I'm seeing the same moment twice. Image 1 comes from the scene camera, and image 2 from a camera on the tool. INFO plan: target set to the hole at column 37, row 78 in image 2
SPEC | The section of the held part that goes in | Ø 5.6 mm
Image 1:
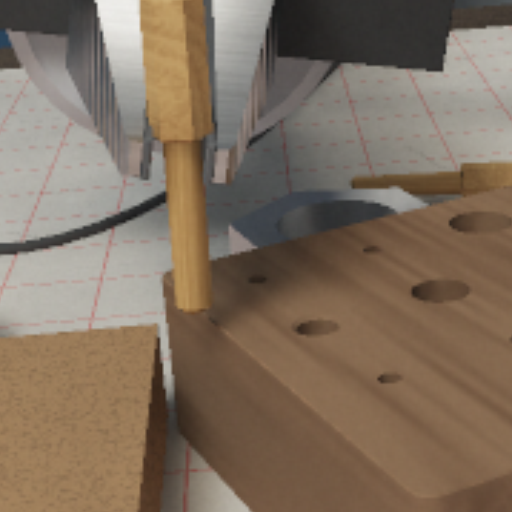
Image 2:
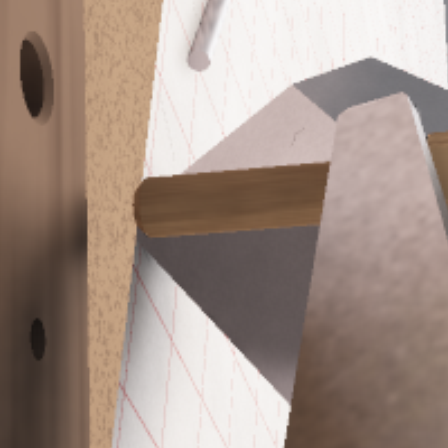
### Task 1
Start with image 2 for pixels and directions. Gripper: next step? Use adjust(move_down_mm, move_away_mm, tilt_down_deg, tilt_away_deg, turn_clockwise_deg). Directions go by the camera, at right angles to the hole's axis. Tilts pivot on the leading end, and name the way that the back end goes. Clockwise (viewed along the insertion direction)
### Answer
adjust(-12.4, -13.4, -1, 2, 0)
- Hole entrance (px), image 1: [317, 324]
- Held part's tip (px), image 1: [194, 309]
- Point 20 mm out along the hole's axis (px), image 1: [307, 199]
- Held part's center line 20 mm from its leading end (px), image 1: [185, 182]
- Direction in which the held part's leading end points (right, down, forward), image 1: [0.06, 0.97, 0.24]
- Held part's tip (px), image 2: [139, 208]
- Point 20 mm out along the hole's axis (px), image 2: [269, 51]
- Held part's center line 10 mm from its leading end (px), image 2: [243, 199]
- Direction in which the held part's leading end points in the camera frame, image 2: [-0.98, 0.10, 0.18]
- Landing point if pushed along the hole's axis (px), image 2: [100, 212]
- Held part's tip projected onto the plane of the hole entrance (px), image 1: [197, 332]

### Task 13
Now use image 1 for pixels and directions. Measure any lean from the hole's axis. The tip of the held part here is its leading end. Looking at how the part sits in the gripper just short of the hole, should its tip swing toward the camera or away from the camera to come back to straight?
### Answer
Its tip should swing 2° away from the camera.
